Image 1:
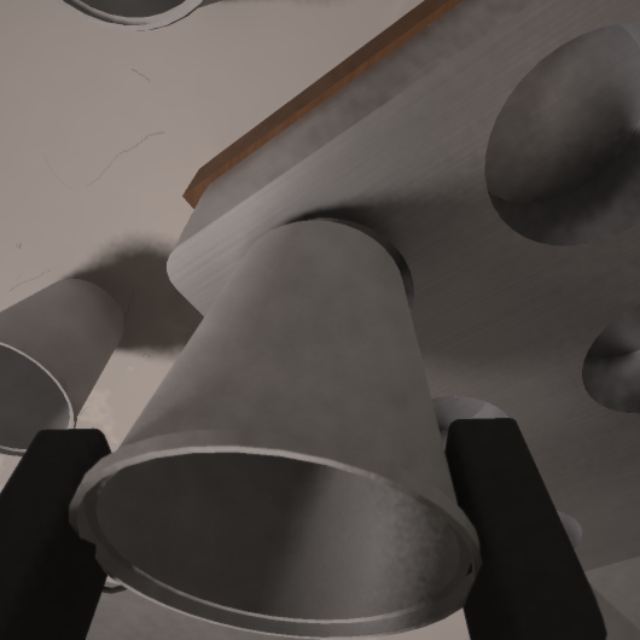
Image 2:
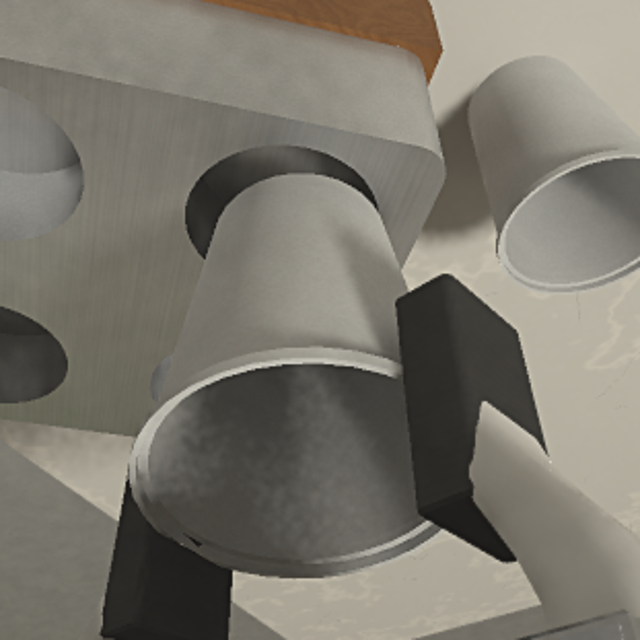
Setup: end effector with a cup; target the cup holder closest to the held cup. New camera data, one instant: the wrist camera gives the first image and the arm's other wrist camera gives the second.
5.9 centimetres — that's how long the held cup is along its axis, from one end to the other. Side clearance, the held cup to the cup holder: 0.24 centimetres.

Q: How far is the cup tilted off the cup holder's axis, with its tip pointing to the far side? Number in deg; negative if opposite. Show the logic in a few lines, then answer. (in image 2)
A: If it were straight, the cup would be seen about 44° from end-on
It's seen about 37° from end-on
Its back end leans 44 - 37 = 7° to the near side, so its tip points to the far side
Final answer: 7

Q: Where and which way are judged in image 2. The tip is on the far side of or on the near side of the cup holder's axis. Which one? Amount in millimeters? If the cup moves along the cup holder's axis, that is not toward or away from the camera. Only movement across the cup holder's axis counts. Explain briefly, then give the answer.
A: Image 2: tip at (300, 246), cup holder at (282, 223)
Image 1: tip at (319, 294), cup holder at (324, 300)
Let g be the gap along the axis, d the offset away from image 2's camera, and s the offset to the right in image 2
s ≈ 3.9 mm
In image 2 it looks 4.8 mm out along the axis: 0.67 g + 0.74 d - 0.01 s = 4.8
In image 1 it looks -1.3 mm out along the axis: 0.56 g - 0.61 d - 0.56 s = -1.3
Solving: g = 4.4 mm, d = 2.6 mm
Final answer: Far side, 2.6 mm

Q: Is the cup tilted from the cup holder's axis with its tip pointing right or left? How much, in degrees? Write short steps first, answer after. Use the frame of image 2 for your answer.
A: Tip at (300, 246)
50 mm back along its center line: (304, 436)
If it were straight, that would be at (299, 458)
The difference has a component of 4.7 px right
At about 6.19 px/mm, that's 4.7 / 6.19 = 0.8 mm
Its back end leans asin(0.8 / 50) = 1° that way, so its tip points left
Final answer: Left, 1°
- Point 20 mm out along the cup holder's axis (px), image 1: (324, 356)
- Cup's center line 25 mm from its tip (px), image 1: (305, 377)
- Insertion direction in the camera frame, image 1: [0.00, -0.59, 0.81]
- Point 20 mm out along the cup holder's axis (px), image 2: (280, 292)
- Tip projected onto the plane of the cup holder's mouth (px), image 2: (300, 232)
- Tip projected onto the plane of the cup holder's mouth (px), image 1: (320, 283)

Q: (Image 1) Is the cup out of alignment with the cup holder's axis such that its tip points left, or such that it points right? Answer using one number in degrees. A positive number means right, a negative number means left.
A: 5
